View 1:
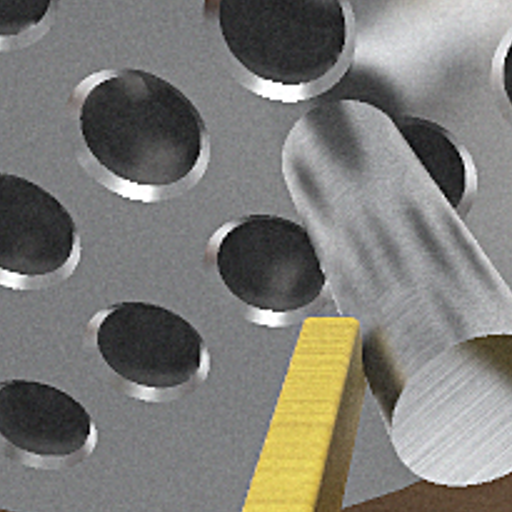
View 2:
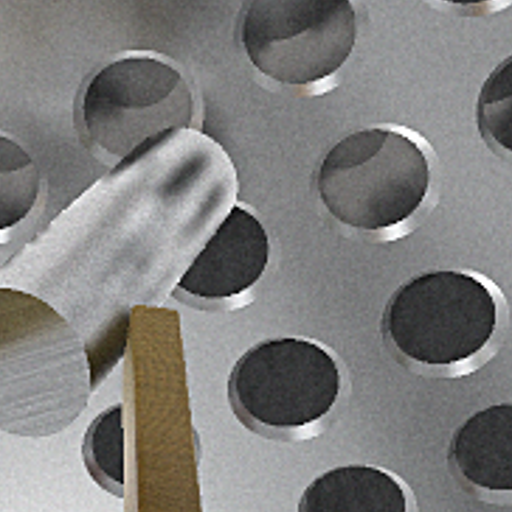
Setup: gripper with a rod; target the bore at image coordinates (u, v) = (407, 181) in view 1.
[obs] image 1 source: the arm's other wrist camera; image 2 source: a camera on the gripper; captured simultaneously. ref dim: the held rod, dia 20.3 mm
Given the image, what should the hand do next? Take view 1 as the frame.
Swing the rod's rear end 19° to the left and 7° further from the camera, pivoting on its tip. Move the rod 11.3 mm to the right and 5.4 mm further from the camera. Then guide it straight in.
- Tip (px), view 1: (344, 159)
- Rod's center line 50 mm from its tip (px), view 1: (429, 315)
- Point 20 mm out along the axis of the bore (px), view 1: (396, 236)
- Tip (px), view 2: (182, 180)
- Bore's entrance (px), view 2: (138, 112)
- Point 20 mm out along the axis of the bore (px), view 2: (140, 150)
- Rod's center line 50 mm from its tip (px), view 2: (77, 294)
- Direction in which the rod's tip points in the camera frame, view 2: [0.40, -0.23, 0.89]
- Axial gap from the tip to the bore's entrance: 9.7 mm
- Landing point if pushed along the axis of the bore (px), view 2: (179, 161)
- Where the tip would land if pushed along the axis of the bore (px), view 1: (352, 135)
